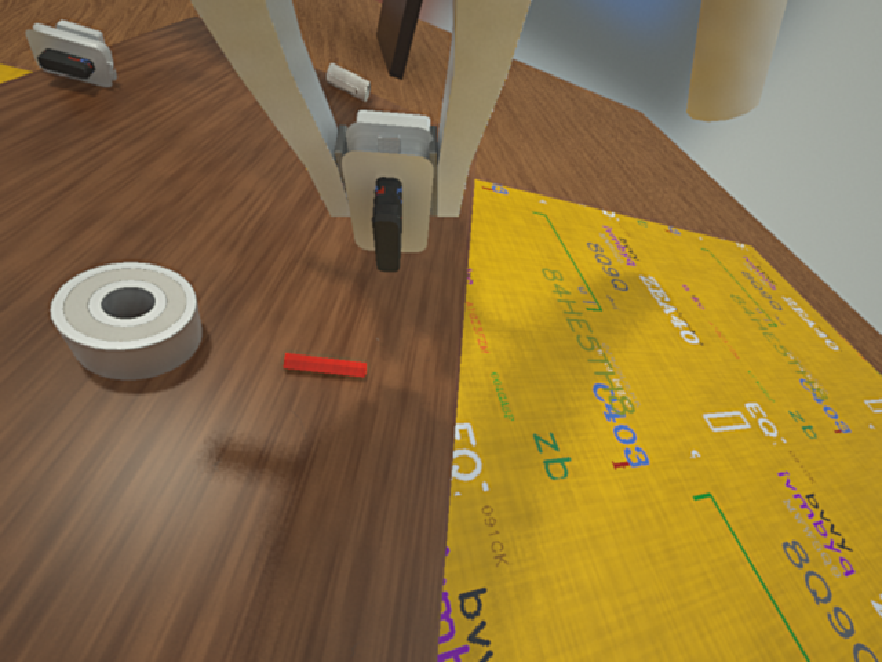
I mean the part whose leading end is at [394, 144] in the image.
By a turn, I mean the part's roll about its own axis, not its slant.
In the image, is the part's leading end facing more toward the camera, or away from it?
Away
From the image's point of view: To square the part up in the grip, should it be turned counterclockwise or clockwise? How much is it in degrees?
Counterclockwise, 5.0 degrees
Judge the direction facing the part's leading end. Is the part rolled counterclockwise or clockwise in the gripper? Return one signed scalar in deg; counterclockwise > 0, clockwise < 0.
5.0
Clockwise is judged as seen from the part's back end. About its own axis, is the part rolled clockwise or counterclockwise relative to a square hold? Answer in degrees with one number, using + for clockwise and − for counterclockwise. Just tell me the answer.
5.0
